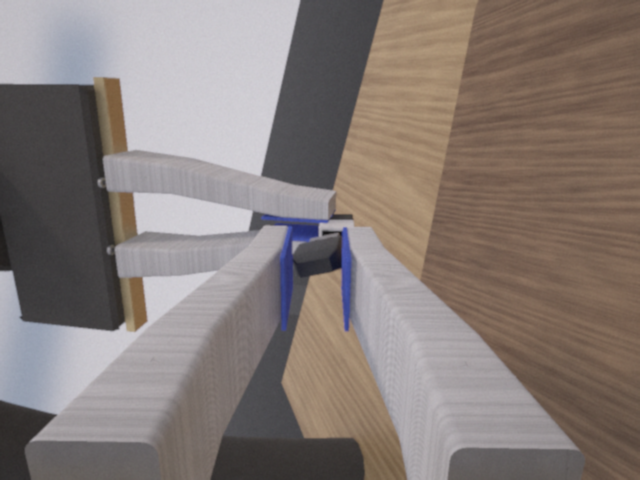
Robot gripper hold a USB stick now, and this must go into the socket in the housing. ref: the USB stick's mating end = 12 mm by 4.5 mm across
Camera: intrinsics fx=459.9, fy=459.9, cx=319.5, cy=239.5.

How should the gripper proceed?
Swing the USB stick's rear end 5 deg to the right, pivoting on its tip. Roll it 14 deg clockwise, as seen from its rear end. Move the USB stick 0.0043 m to the right and 0.0012 m away from the viewer. Then guide it straight in.
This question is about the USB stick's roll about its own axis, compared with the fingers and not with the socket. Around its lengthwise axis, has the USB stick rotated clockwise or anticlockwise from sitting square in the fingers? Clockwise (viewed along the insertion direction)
anticlockwise
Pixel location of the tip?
[325, 240]
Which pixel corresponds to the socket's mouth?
[336, 236]
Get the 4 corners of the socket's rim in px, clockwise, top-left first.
[322, 230], [351, 231], [350, 242], [321, 241]
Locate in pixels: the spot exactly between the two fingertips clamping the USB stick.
[317, 258]
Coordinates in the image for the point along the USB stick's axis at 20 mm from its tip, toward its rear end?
[319, 255]
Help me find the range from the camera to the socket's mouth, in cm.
19.8 cm
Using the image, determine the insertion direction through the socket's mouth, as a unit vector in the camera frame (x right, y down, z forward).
[0.04, -0.30, 0.95]
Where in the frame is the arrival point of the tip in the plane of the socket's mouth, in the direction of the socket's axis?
[326, 233]
